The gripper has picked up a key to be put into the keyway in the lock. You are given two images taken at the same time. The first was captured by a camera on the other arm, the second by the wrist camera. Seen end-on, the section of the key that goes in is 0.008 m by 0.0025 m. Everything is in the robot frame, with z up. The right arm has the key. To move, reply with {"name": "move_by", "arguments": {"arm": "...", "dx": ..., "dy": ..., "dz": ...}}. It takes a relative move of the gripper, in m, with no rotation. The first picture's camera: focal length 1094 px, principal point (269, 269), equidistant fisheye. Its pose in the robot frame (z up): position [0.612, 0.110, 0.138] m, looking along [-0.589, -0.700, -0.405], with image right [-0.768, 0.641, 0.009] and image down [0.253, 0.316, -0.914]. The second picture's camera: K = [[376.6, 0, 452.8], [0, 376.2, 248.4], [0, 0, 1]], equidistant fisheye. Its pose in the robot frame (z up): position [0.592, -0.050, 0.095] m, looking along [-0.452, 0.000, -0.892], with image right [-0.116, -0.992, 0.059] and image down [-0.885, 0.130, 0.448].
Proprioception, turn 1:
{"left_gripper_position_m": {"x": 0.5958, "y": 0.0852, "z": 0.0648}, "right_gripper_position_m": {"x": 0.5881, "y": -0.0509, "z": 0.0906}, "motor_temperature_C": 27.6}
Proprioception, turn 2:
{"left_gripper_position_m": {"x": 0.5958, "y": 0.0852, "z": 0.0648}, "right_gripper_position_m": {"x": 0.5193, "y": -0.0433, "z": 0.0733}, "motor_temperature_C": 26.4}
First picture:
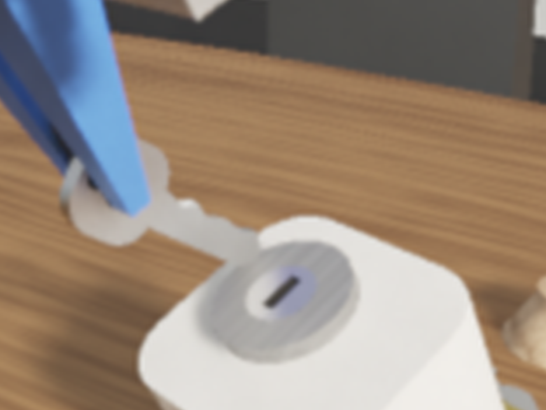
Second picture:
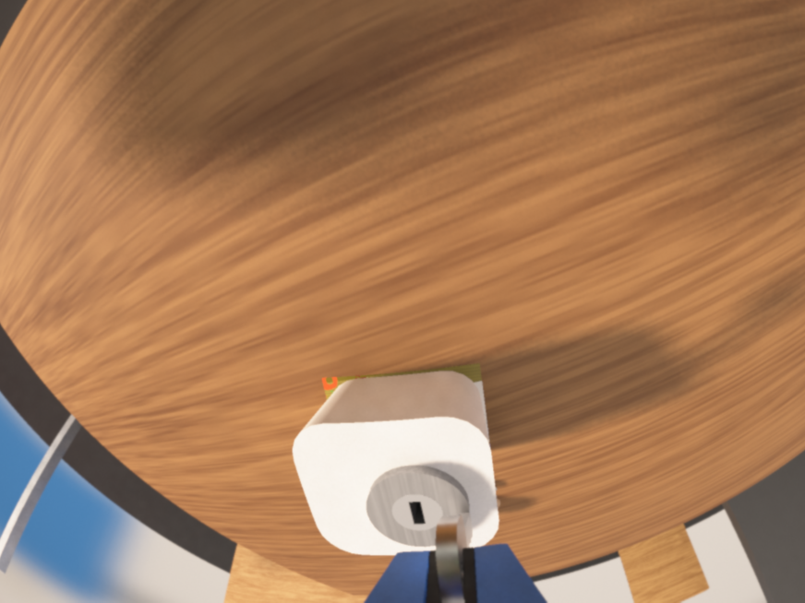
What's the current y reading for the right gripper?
-0.0433
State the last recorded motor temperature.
26.4 C
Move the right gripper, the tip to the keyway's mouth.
{"name": "move_by", "arguments": {"arm": "right", "dx": 0.0043, "dy": 0.0132, "dz": -0.0030}}
